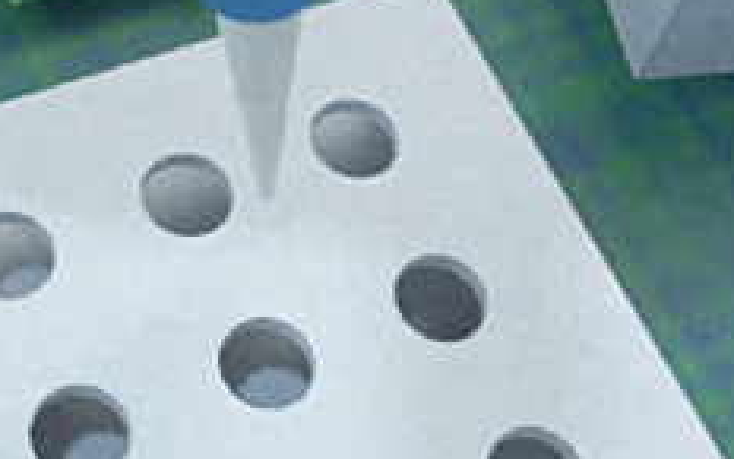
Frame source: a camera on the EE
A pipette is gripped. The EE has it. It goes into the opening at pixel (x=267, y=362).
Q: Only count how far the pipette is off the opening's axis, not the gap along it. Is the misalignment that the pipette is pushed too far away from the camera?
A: Yes
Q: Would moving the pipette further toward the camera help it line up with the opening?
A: Yes
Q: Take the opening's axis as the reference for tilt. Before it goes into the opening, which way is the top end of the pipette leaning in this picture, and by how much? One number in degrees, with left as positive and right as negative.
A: 9°
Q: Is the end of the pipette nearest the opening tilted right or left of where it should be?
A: right
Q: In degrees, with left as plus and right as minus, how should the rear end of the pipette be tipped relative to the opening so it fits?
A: -9°
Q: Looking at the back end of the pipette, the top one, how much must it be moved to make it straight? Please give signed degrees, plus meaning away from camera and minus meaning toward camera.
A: +3°
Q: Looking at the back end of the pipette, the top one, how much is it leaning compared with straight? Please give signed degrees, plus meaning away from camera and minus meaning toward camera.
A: -3°
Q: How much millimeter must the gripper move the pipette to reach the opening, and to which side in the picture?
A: 4.7 mm to the right
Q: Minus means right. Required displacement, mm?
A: -4.7 mm
